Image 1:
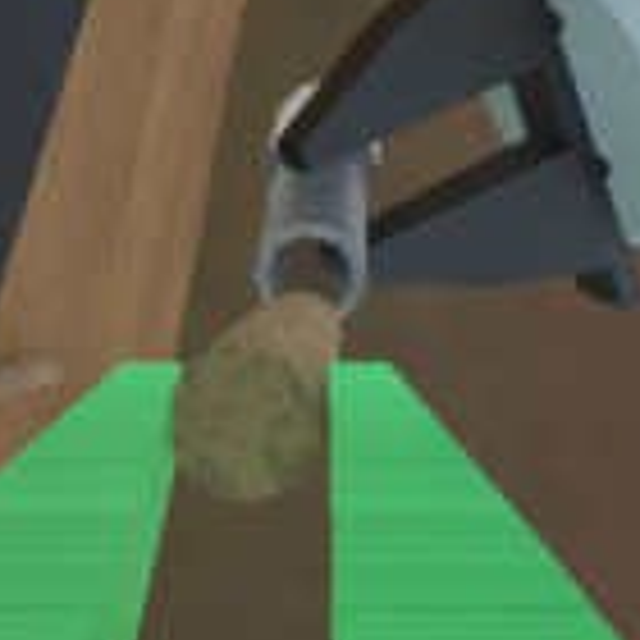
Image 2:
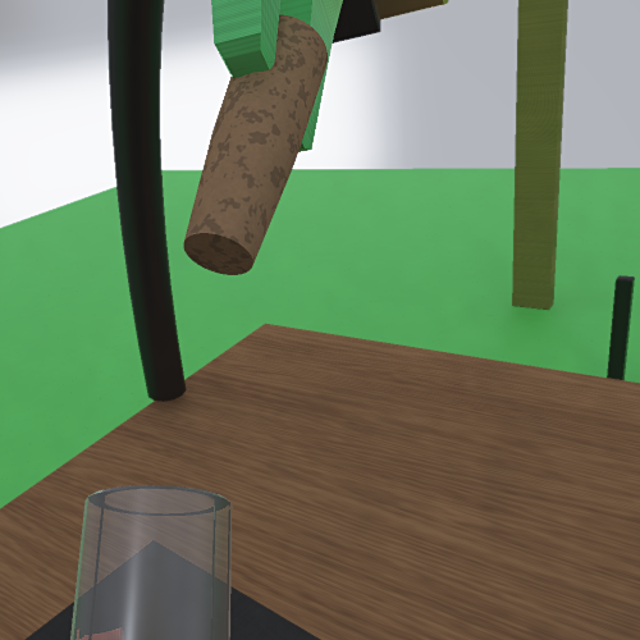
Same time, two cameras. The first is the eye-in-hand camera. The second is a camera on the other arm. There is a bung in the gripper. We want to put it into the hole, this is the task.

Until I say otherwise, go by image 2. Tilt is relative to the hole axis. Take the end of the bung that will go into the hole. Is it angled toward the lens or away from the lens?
Away from the lens
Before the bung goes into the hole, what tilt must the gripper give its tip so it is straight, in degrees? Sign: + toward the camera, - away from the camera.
+2°
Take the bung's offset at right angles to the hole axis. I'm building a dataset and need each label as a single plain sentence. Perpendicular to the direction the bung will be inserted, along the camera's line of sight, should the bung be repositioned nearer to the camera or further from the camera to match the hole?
It should be repositioned further from the camera.
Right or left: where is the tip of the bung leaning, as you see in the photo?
left
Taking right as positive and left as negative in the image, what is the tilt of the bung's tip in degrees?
-14°
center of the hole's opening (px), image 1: x=310, y=277
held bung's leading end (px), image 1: x=299, y=331
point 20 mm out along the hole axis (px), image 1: x=304, y=327
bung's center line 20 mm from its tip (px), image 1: x=278, y=365
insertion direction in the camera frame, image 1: [0.04, -0.23, 0.97]
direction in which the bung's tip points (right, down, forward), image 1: [0.11, 0.01, 0.99]
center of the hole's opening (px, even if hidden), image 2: x=159, y=502
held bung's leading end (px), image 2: x=218, y=255
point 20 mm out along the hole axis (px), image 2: x=167, y=366
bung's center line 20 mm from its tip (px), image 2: x=250, y=156
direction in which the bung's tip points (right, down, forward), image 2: [-0.25, 0.88, -0.41]
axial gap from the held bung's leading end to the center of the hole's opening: 38 mm
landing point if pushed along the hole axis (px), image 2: x=211, y=497
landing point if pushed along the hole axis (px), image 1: x=311, y=235
